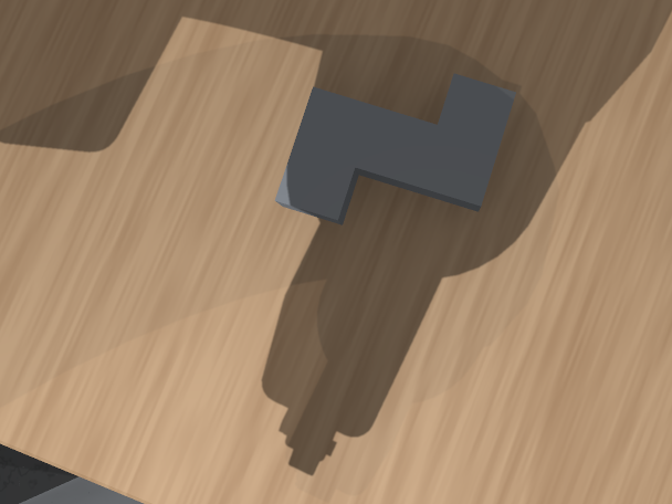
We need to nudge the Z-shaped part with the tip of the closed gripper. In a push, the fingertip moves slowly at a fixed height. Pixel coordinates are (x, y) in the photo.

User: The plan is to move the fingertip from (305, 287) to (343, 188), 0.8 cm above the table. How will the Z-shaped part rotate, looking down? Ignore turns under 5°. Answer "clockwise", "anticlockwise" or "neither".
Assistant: clockwise
